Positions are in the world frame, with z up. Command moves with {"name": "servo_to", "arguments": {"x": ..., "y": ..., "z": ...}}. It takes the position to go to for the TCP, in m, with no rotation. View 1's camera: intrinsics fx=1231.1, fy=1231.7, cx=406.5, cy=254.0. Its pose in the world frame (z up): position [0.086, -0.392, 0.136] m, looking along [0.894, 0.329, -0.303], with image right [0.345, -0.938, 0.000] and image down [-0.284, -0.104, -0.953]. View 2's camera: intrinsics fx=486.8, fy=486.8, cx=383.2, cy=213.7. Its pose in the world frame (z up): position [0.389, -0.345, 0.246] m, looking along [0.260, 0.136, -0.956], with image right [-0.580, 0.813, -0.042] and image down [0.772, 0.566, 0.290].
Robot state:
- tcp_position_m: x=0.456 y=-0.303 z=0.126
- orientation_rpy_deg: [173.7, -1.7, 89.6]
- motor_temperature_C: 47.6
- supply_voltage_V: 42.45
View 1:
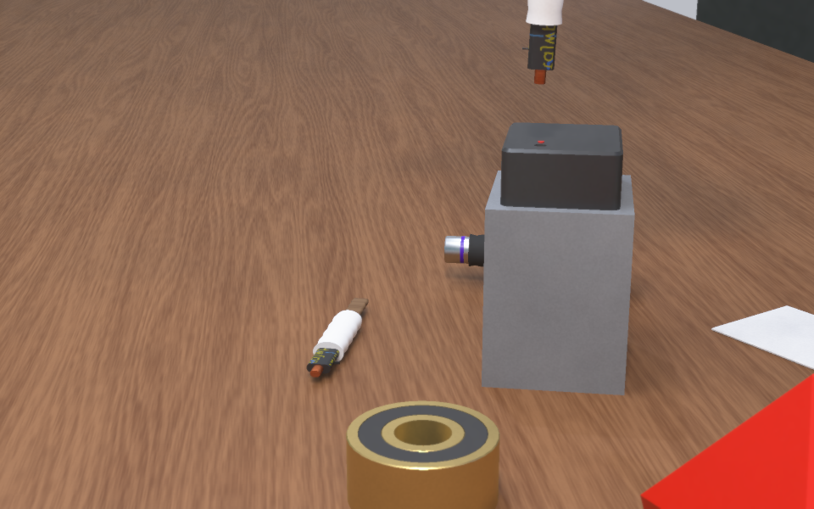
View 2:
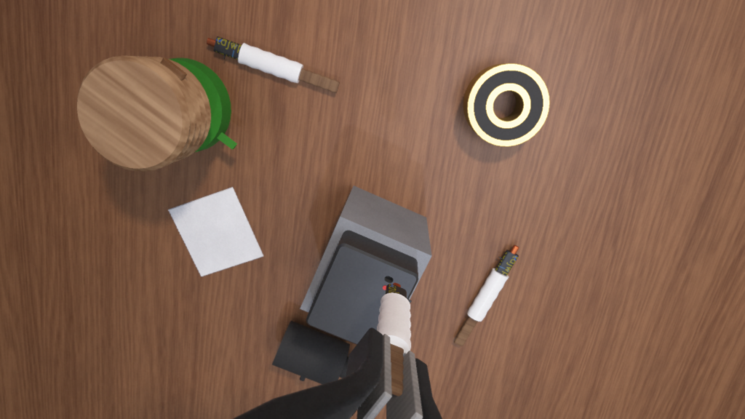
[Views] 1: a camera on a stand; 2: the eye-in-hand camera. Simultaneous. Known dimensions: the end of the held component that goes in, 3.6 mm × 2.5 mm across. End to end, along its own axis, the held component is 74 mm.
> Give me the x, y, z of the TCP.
x=0.456 y=-0.303 z=0.126

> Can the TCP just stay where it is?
{"name": "servo_to", "arguments": {"x": 0.456, "y": -0.303, "z": 0.126}}

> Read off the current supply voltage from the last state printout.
42.45 V
